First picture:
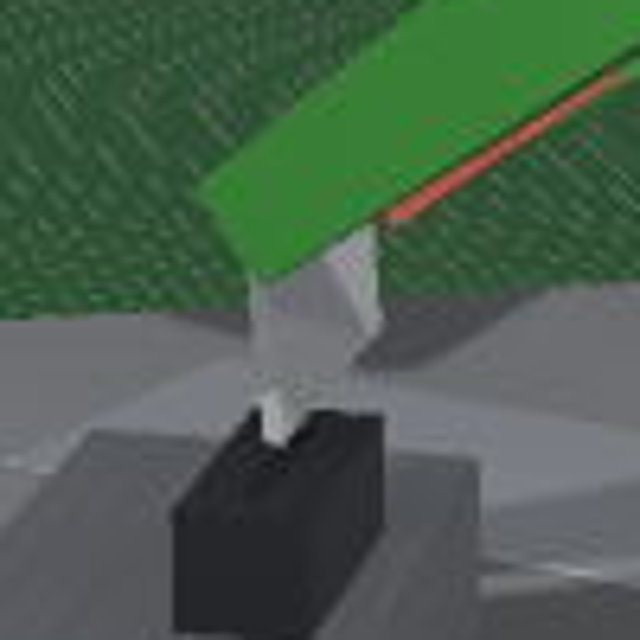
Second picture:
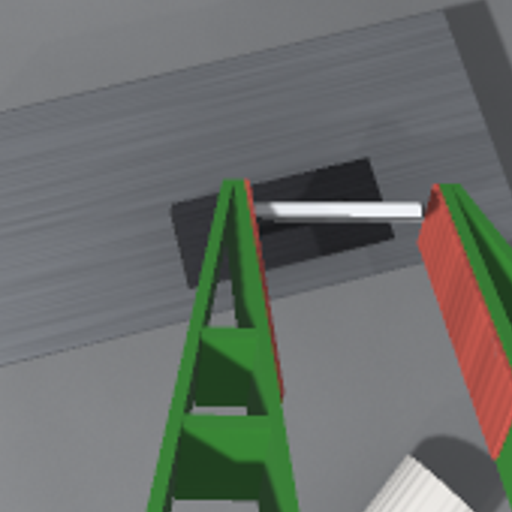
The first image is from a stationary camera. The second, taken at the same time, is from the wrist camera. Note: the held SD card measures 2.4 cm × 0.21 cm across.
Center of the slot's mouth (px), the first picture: (281, 460)
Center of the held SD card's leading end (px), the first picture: (323, 385)
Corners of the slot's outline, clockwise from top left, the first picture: (295, 424), (320, 426), (266, 498), (241, 496)
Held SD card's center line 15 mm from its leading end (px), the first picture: (313, 271)
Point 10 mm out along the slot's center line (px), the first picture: (280, 372)
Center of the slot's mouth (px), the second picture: (282, 221)
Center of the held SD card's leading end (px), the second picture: (352, 215)
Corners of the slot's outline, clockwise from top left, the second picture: (212, 229), (347, 197), (352, 212), (216, 245)
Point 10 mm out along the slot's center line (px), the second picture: (290, 215)
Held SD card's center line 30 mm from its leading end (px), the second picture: (334, 210)
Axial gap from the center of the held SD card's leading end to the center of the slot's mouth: 5 mm
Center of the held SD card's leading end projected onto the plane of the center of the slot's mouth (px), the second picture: (345, 218)
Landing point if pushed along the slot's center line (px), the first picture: (323, 431)

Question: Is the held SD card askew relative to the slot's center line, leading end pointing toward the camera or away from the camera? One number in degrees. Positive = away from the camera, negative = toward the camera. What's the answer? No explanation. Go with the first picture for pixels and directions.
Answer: 17

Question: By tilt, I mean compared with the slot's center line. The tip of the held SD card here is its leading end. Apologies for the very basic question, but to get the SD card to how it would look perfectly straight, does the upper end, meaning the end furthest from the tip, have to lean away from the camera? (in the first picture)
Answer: Yes

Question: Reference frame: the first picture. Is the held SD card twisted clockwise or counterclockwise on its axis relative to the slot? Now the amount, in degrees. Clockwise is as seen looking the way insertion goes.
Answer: Clockwise, 14°

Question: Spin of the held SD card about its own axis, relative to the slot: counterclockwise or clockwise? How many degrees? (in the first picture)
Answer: Clockwise, 14°

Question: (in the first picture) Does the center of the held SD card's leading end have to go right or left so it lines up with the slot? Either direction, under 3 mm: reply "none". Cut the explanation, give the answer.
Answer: Left

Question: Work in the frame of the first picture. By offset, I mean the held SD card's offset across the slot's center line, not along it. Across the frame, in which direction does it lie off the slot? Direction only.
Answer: right

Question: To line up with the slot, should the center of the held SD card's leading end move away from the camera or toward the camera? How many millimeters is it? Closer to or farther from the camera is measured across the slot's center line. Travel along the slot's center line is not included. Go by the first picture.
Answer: Toward, 10 mm

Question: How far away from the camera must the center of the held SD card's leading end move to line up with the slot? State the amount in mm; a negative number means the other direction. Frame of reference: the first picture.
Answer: -10

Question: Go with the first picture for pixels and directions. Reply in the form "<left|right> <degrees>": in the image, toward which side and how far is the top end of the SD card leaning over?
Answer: left 4

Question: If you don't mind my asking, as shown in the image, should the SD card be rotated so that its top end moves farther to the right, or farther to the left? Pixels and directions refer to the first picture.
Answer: Its top end should move 4° farther to the right.
